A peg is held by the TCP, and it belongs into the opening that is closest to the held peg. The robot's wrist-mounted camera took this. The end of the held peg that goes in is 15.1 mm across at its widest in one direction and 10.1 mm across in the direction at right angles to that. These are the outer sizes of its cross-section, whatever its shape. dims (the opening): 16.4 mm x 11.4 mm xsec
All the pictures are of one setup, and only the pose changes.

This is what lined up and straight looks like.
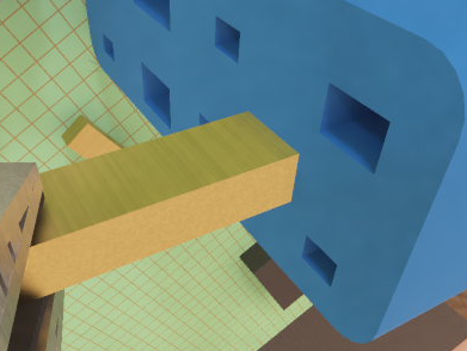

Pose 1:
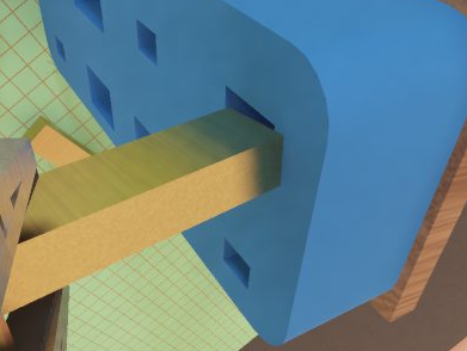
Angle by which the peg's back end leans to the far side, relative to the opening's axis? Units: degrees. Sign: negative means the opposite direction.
-6
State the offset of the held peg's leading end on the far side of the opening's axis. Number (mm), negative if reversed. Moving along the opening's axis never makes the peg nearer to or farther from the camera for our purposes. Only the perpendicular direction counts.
-3.2
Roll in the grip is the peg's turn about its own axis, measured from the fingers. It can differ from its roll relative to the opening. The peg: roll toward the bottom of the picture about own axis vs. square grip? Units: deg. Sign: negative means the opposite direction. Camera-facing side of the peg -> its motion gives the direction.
-6
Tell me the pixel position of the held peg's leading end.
[253, 145]
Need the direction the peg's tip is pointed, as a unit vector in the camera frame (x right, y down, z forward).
[0.81, -0.39, 0.43]

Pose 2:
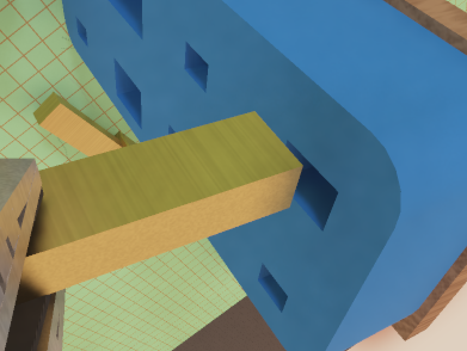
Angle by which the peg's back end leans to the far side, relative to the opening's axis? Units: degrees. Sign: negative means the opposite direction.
1
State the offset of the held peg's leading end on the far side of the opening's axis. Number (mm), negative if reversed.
-8.9
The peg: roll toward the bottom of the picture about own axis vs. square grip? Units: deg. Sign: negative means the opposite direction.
8
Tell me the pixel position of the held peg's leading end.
[272, 159]
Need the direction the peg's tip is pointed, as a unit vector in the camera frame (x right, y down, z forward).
[0.89, -0.31, 0.33]

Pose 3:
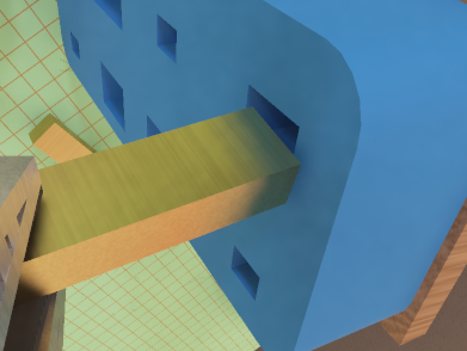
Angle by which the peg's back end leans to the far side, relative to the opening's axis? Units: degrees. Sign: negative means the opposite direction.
0
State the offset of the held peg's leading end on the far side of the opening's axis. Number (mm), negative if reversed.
-2.2
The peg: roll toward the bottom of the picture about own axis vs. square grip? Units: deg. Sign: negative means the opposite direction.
11
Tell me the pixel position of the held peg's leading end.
[269, 154]
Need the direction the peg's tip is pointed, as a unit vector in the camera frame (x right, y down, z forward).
[0.88, -0.33, 0.35]

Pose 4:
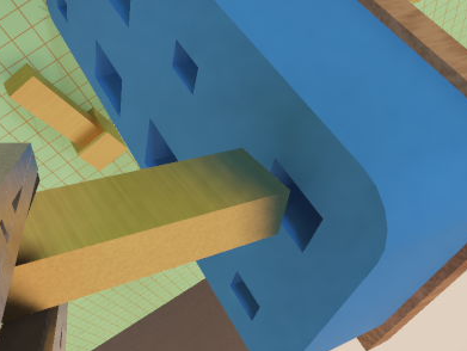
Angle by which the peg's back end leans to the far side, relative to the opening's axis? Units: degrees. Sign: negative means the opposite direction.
-4
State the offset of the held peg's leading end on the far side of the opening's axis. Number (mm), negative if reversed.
-2.0
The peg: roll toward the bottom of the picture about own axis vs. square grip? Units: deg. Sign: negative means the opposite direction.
0
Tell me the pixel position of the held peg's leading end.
[259, 190]
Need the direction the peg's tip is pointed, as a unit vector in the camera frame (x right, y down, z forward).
[0.86, -0.25, 0.45]

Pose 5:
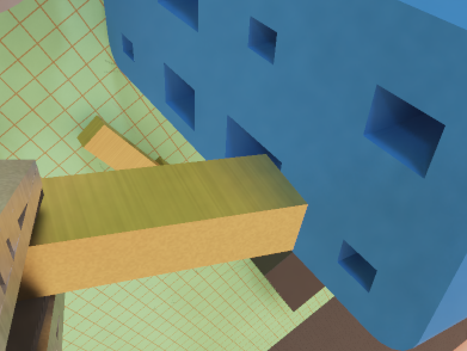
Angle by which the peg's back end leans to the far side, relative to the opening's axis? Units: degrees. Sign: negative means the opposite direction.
0
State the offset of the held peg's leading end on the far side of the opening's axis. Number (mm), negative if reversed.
5.1
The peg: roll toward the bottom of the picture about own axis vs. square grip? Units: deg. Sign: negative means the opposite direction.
-1
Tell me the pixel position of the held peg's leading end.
[279, 200]
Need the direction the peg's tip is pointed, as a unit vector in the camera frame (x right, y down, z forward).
[0.93, -0.15, 0.34]

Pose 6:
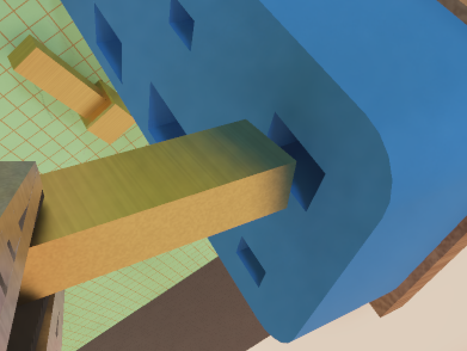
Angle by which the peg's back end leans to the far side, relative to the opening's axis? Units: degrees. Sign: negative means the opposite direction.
-2
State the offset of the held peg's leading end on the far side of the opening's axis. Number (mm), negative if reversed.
-1.8
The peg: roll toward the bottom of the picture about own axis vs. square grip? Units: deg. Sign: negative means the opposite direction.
0
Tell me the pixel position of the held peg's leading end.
[266, 162]
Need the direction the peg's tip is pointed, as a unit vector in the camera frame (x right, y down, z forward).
[0.87, -0.31, 0.39]
